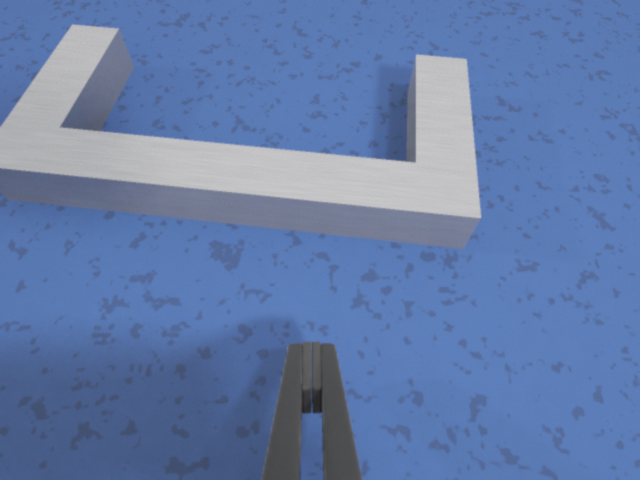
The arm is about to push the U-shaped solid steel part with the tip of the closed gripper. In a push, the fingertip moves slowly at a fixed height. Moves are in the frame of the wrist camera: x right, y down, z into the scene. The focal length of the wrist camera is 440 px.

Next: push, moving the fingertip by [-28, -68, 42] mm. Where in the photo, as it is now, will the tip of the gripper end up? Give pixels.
[237, 140]

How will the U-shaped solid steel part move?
It slides along with almost no turn.
